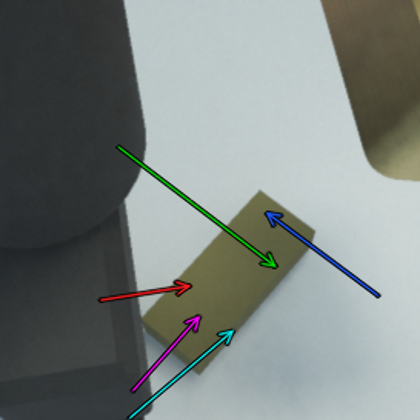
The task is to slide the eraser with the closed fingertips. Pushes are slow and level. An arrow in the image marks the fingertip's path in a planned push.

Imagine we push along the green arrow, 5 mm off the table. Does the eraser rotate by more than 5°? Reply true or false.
true
